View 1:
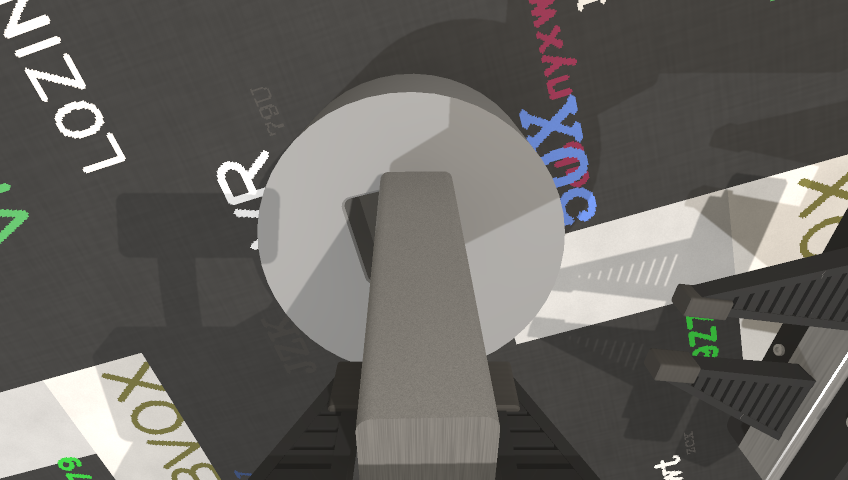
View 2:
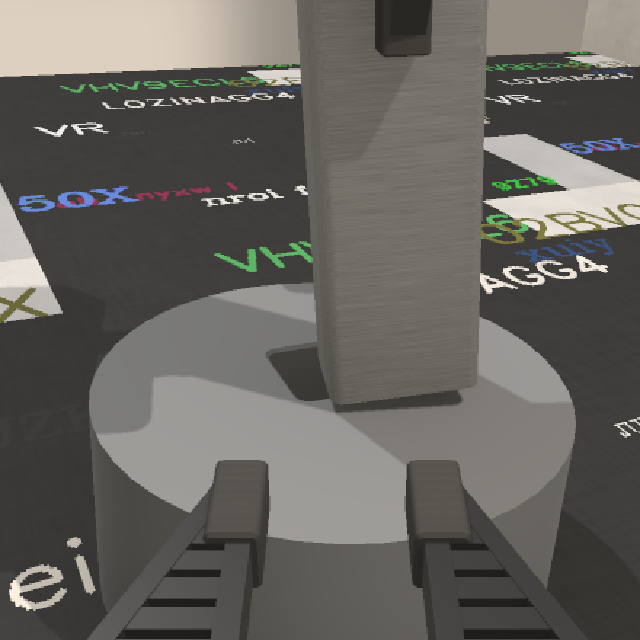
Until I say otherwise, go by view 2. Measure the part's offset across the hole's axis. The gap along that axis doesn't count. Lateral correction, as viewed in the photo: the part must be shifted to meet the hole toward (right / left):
Left
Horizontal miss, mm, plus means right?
12.8 mm
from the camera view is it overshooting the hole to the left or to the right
to the right
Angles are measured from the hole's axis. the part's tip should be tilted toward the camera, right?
yes
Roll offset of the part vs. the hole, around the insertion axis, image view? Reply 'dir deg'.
cw 14
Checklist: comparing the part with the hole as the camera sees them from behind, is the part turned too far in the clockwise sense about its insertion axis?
Yes
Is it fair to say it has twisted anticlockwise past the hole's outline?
No
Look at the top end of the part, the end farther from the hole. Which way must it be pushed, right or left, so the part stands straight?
Right
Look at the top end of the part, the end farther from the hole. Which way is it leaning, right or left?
Left
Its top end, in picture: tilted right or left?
left
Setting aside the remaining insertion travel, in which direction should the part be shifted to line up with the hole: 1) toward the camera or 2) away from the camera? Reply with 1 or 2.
2
